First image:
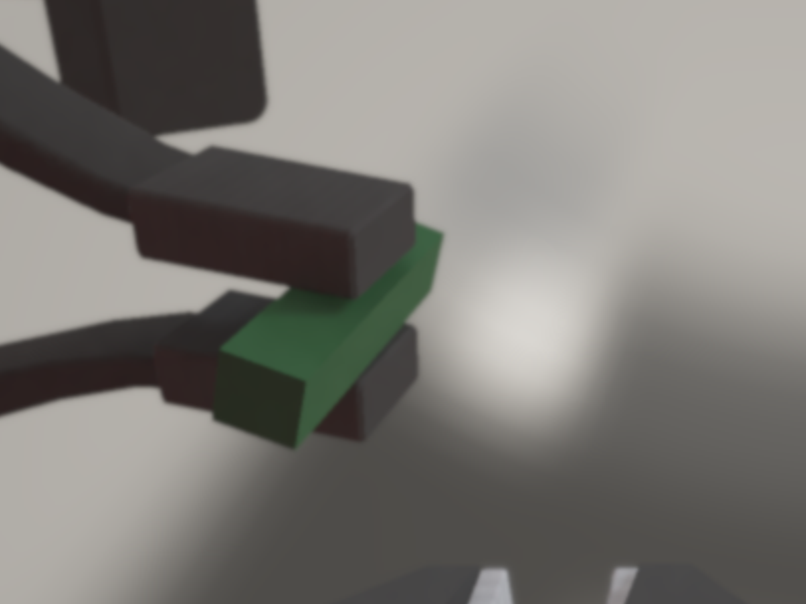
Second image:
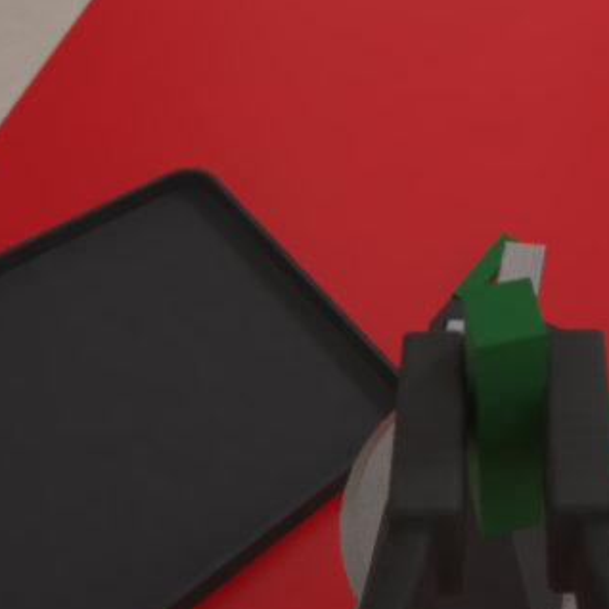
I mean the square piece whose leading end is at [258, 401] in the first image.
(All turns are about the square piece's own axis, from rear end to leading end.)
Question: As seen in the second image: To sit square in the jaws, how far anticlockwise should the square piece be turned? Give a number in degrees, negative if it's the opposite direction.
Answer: -12

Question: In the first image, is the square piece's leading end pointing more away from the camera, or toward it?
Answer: toward

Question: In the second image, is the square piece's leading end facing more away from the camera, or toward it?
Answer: away

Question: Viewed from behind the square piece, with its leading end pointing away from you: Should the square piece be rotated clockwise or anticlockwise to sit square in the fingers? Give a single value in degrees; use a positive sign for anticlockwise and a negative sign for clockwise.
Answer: -12
